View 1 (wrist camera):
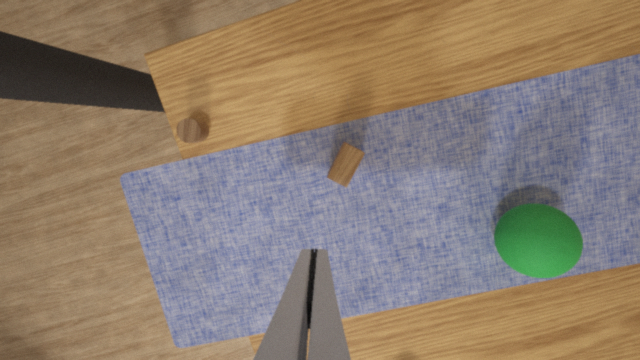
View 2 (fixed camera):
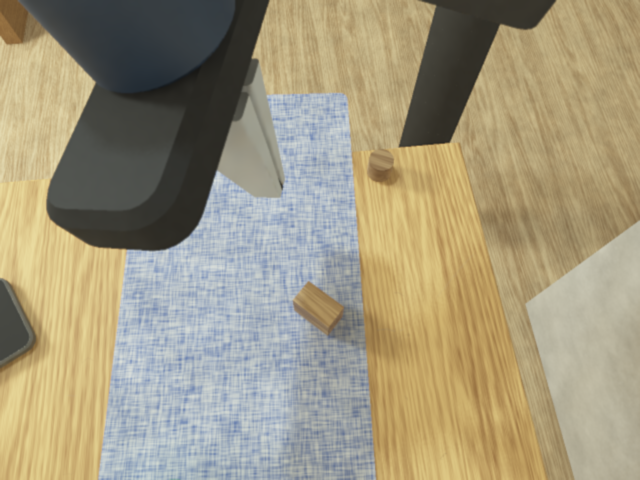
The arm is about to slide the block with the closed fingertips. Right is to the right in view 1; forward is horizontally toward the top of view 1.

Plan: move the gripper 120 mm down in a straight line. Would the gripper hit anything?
No.
